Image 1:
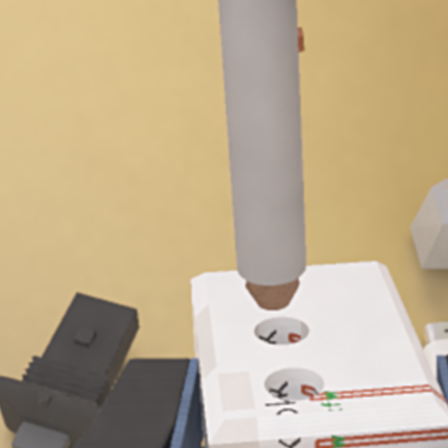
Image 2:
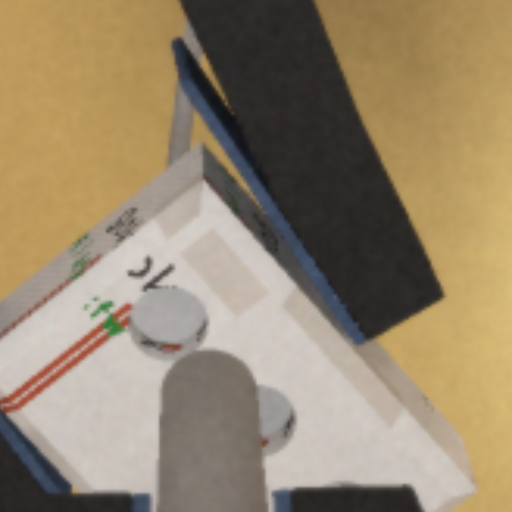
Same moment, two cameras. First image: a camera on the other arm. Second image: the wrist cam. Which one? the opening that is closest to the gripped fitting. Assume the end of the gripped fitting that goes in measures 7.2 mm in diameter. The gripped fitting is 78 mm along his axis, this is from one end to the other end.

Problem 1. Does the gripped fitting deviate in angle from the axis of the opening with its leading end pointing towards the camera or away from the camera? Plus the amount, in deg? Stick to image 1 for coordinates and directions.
away, 3°
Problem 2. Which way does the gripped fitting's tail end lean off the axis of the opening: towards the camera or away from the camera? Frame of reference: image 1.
towards
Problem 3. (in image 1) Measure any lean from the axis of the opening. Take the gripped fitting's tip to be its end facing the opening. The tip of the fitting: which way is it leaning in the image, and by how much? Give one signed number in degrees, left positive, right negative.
-2°
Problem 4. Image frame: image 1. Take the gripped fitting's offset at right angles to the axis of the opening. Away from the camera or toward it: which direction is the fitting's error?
Away from the camera.
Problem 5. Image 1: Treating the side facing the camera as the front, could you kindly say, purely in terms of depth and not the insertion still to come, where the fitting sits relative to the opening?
Behind it
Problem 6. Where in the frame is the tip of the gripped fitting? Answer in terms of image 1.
[273, 302]
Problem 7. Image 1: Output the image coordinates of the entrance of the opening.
[294, 383]
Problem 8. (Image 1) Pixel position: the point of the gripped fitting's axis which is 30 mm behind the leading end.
[262, 94]
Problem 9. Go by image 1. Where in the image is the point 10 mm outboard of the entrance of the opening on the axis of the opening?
[293, 320]
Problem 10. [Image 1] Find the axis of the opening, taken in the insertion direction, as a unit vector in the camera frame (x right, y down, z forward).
[0.01, 0.91, 0.42]
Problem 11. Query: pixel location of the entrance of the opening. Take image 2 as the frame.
[168, 324]
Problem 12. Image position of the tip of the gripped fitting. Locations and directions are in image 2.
[208, 376]
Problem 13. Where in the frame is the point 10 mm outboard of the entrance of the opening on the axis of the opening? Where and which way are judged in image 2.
[167, 360]
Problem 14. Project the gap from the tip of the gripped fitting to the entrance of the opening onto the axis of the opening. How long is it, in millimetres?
10.9 mm
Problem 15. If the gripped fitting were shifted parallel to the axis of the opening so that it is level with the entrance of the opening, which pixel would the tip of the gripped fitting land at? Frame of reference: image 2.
[207, 335]
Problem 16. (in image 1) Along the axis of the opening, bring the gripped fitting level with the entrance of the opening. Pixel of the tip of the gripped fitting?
[274, 370]
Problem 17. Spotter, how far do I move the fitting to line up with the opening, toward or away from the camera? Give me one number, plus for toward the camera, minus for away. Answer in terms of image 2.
+1.3 mm
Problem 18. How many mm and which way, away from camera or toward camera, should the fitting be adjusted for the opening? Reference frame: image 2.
1.3 mm toward the camera.
